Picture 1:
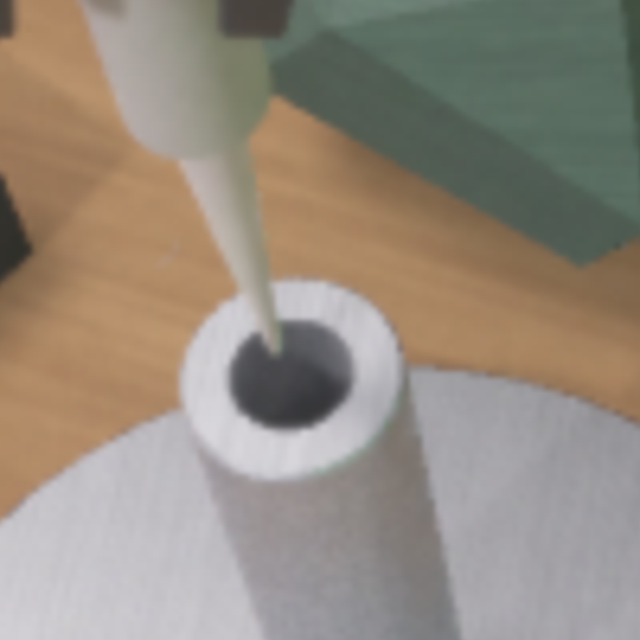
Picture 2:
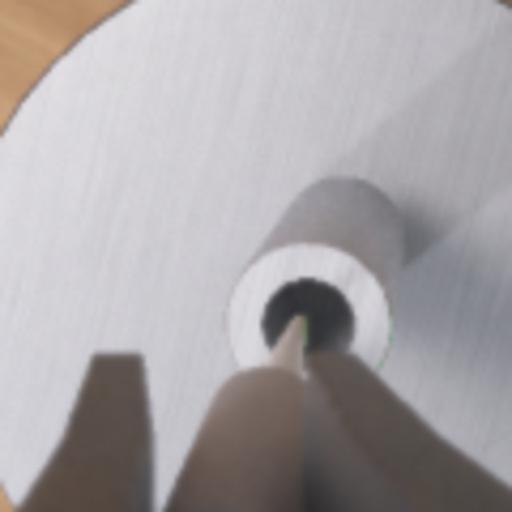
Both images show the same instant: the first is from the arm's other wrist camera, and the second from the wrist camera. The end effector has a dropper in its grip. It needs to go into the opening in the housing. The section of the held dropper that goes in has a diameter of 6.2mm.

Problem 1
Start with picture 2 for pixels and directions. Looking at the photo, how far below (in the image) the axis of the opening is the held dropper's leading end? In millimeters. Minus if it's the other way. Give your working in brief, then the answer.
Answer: Tip at (299, 321), opening at (308, 324)
Gap along the axis ≈ 3.2 mm
Pushed straight in, it lands at (301, 316)
Its miss has a component of 8.1 px up in the image
Scale that way ≈ 8.7 px/mm
Offset = 8.1 / 8.7 = 0.9 mm
So: -0.9

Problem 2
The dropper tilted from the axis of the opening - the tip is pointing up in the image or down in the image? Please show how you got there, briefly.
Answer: Tip at (299, 321)
50 mm back along its center line: (256, 454)
If it were straight, that would be at (255, 422)
The difference has a component of 32.4 px down in the image
At about 11.38 px/mm, that's 32.4 / 11.38 = 2.8 mm
Its tail end leans asin(2.8 / 50) = 3° that way, so its tip points up in the image
So: up
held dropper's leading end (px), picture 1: (275, 347)
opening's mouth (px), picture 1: (290, 374)
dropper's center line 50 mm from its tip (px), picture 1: (172, 20)
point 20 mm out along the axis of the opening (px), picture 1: (255, 250)
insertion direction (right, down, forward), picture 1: [0.18, 0.50, 0.85]
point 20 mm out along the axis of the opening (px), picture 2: (294, 358)
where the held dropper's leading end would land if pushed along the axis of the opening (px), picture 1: (280, 366)
